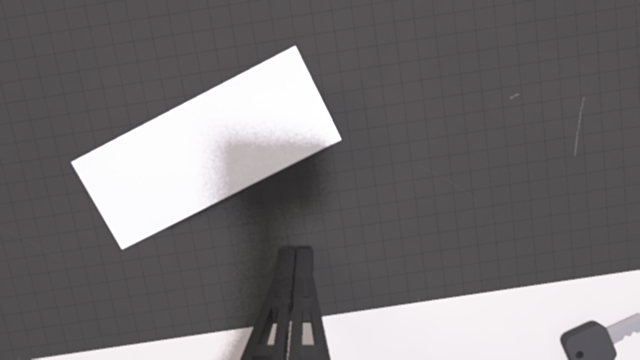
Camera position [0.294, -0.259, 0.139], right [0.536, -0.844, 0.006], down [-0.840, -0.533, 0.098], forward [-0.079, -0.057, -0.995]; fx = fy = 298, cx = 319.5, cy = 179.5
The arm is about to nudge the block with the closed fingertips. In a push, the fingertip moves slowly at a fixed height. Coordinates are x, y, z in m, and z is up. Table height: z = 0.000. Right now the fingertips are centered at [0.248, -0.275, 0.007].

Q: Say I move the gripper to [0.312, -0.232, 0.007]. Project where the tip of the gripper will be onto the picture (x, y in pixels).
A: [289, 82]

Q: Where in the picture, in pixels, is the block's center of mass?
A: [229, 150]

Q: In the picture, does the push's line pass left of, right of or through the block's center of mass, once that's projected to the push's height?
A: Right of it

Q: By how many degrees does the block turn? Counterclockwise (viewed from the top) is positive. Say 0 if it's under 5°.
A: 40
